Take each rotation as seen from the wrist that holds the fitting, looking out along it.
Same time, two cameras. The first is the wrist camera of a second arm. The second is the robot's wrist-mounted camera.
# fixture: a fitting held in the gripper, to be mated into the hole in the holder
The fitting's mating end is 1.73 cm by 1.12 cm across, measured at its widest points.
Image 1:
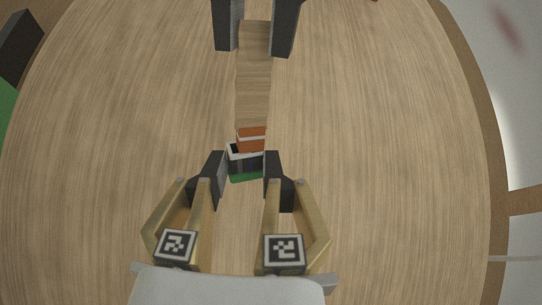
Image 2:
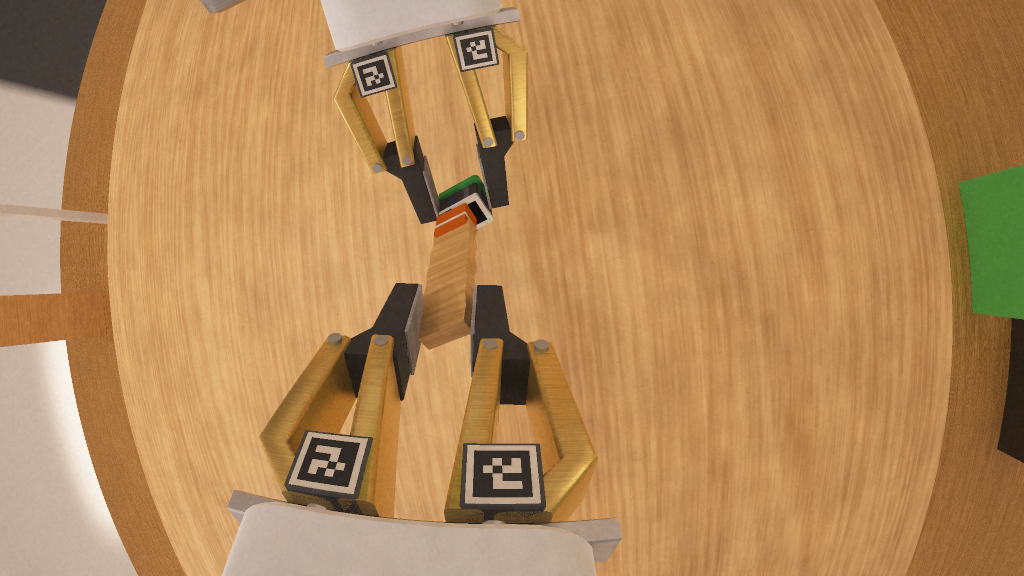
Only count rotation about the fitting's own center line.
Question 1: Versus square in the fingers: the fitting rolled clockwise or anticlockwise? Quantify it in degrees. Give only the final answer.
anticlockwise, 29°
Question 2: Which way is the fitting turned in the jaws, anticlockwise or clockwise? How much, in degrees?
anticlockwise, 29°
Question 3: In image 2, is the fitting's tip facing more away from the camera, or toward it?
away
